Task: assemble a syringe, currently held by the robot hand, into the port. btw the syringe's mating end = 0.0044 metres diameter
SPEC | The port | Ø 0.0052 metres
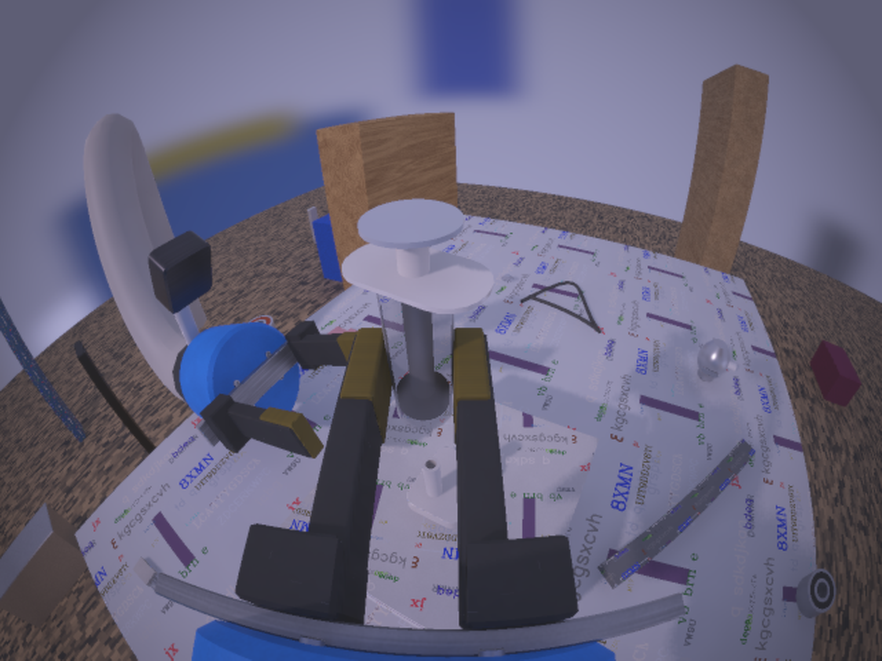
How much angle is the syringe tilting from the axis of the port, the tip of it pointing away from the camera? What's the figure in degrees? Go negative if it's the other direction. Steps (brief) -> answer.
If it were straight, the syringe would be seen about 38° from end-on
It's seen about 31° from end-on
Its top leans 38 - 31 = 7° closer to the camera, so its tip points farther from the camera
=> 7

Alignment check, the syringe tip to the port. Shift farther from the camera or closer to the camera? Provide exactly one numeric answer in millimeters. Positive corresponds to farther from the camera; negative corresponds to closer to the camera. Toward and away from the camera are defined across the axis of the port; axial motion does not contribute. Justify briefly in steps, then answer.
Tip at (427, 433), port at (430, 464)
Gap along the axis ≈ 19.8 mm
Pushed straight in, it lands at (430, 458)
Its miss has a component of 5.8 px farther from the camera
Scale that way ≈ 1.74 px/mm
Offset = 5.8 / 1.74 = 3.3 mm
=> -3.3

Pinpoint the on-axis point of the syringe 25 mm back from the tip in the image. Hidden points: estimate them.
(424, 399)

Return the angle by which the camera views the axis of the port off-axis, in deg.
33

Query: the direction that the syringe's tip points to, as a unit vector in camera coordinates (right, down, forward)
[0.01, 0.71, 0.70]

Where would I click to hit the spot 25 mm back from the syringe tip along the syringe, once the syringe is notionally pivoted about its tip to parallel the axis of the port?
(422, 394)
